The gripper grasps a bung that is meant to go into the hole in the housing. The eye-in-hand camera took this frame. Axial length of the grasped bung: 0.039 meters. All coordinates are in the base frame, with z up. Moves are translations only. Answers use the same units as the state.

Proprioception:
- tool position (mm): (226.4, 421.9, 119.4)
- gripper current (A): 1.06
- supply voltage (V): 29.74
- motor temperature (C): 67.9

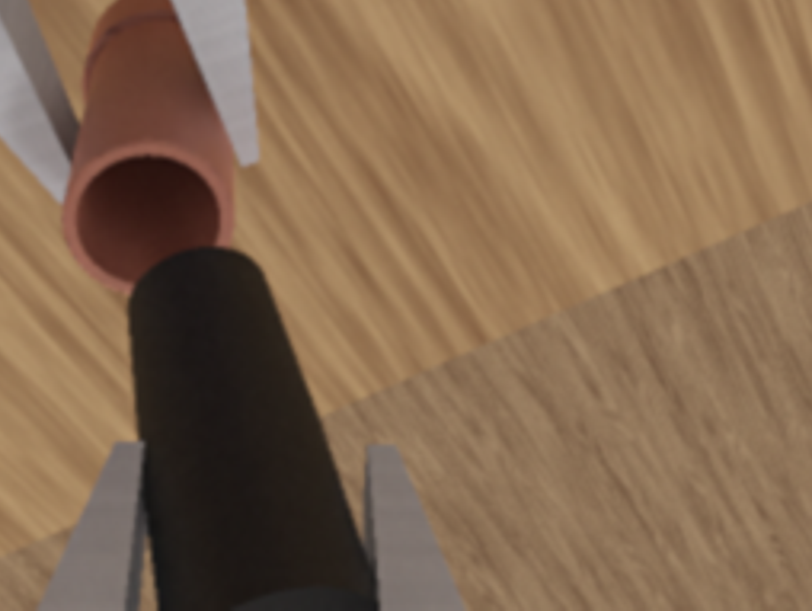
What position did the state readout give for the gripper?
(226.4, 421.9, 119.4)
